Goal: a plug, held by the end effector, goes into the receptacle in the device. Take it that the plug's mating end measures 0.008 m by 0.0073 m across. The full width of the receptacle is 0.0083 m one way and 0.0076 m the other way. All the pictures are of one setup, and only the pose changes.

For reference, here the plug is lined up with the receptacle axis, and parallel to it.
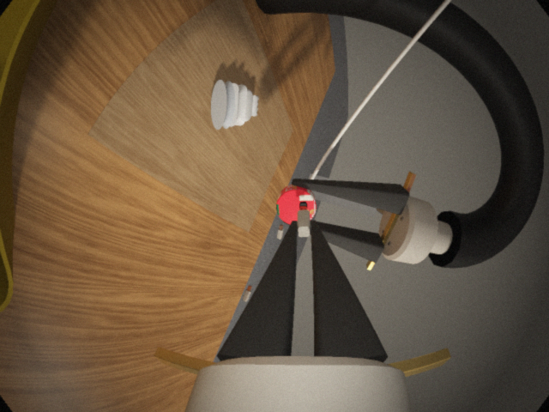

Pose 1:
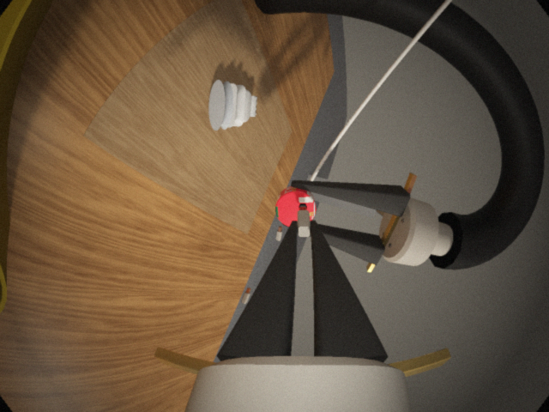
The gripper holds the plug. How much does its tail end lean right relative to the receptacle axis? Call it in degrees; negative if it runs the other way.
0
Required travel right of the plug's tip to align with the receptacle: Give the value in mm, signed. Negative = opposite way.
0

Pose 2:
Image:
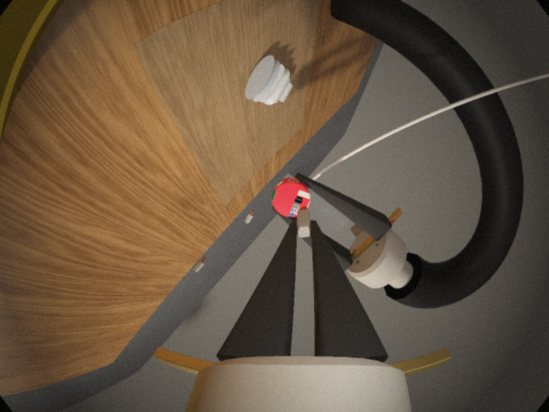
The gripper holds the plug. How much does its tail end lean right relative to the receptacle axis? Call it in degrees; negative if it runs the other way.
0
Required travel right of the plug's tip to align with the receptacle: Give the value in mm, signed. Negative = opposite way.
-5

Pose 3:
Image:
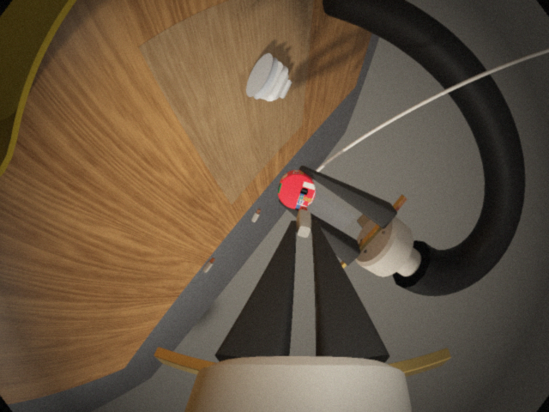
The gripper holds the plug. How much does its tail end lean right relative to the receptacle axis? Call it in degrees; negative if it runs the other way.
0
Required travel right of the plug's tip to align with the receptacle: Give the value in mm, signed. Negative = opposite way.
2

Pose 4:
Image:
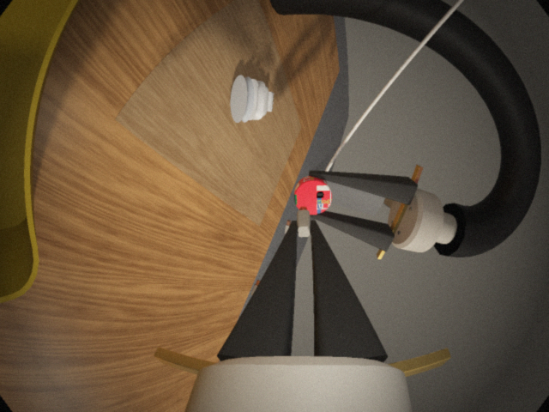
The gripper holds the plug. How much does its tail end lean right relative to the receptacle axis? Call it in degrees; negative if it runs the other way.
0
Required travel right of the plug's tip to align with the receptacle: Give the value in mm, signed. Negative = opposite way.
19

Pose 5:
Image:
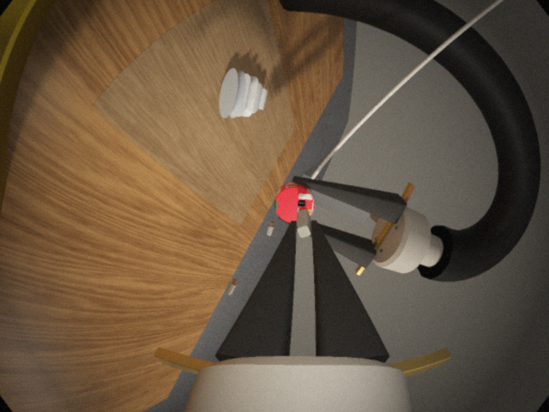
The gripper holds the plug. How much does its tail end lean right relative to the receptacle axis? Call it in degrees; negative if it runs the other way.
0
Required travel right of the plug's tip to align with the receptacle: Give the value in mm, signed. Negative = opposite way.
-2

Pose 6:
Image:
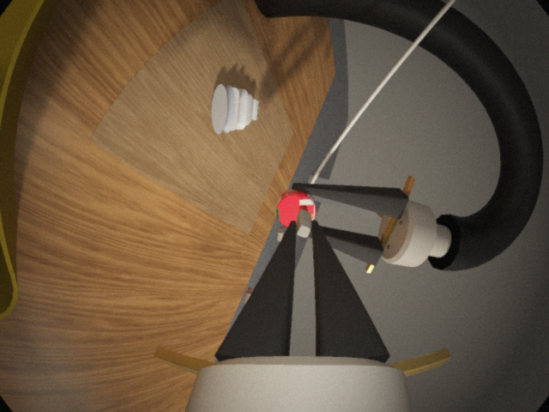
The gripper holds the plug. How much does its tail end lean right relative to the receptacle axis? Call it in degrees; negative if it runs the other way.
0
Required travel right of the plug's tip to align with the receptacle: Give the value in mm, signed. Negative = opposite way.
0
